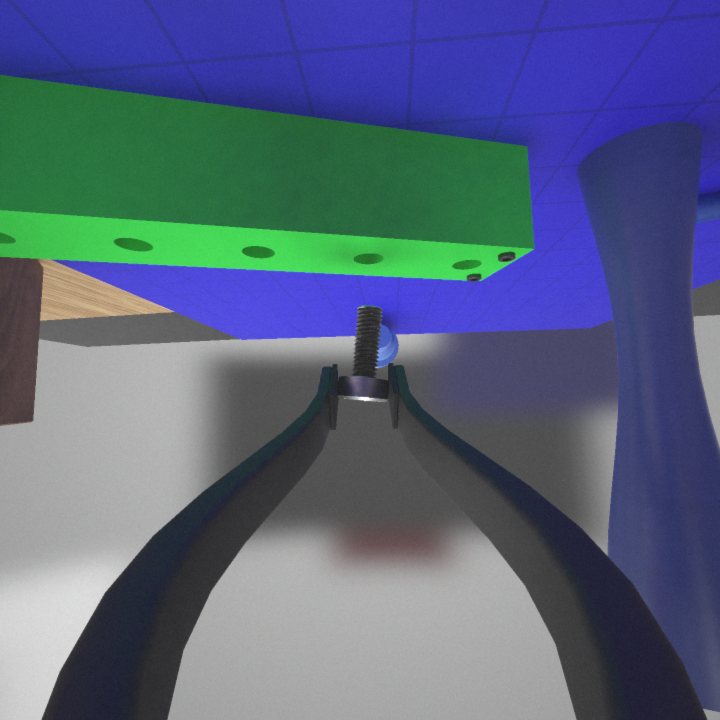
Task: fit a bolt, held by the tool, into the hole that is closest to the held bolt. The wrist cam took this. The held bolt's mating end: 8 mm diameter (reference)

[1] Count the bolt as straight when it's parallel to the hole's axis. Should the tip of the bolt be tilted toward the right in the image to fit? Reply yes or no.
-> no
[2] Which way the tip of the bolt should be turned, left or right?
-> It should be turned to the left.
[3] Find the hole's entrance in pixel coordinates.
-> (368, 259)
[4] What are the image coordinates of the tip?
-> (370, 308)
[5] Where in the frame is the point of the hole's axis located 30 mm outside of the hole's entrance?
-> (371, 357)
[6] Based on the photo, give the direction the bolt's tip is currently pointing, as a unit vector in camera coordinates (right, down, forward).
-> [0.09, -0.99, 0.11]
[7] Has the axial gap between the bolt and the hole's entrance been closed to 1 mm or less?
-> No
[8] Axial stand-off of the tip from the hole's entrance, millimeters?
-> 14.7 mm
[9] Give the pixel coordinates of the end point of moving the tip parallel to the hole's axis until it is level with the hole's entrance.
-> (369, 261)
